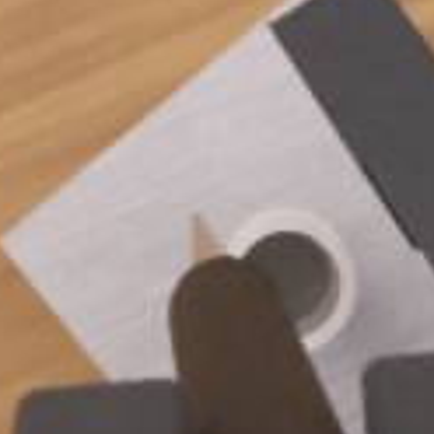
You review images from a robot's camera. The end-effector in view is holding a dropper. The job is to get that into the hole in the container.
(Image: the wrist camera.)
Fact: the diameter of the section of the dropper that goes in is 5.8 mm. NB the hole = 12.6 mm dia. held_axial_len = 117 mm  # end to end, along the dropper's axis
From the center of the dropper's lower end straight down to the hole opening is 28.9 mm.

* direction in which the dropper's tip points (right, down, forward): [-0.08, -0.03, 1.00]
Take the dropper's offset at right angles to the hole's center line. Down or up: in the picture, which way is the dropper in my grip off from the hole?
up
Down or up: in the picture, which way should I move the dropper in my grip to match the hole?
down
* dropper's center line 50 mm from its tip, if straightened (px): x=163, y=212
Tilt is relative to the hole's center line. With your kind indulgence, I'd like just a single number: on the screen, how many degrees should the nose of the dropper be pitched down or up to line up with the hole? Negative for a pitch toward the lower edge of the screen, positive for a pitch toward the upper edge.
-11°
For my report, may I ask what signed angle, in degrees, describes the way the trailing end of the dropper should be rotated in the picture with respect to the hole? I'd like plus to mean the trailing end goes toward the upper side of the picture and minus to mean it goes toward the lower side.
+11°
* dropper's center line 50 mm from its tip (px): x=234, y=342
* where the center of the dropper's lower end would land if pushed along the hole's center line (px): x=208, y=220
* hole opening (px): x=287, y=284
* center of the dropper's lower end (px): x=196, y=218
